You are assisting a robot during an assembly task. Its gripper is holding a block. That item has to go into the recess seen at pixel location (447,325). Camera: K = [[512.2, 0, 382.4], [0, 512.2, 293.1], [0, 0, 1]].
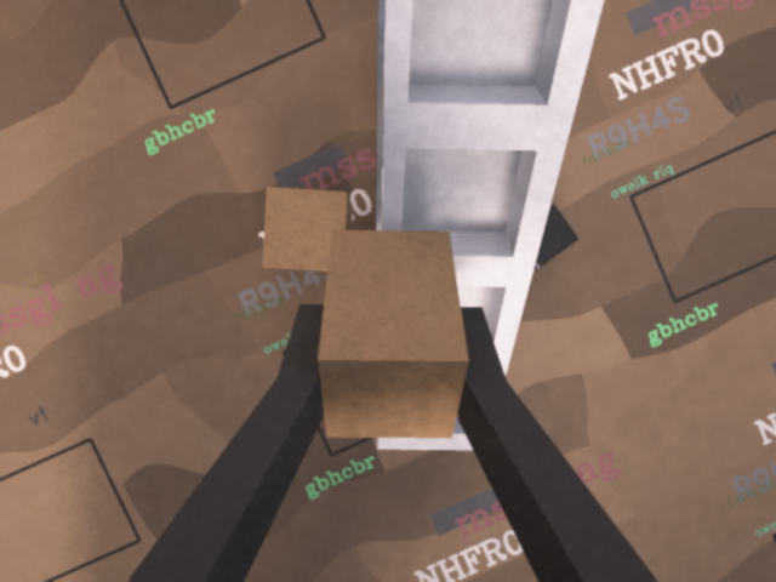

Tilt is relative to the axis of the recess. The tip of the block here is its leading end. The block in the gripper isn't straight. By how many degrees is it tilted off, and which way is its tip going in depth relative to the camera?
4°, tip toward the camera

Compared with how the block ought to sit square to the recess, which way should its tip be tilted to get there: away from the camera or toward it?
Away from the camera

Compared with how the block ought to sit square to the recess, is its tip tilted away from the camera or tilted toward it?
Toward it

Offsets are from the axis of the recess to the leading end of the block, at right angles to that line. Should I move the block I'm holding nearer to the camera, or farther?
I should move it farther.

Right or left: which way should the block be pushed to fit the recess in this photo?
It should be pushed to the right.

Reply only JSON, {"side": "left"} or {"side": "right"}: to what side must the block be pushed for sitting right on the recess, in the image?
{"side": "right"}
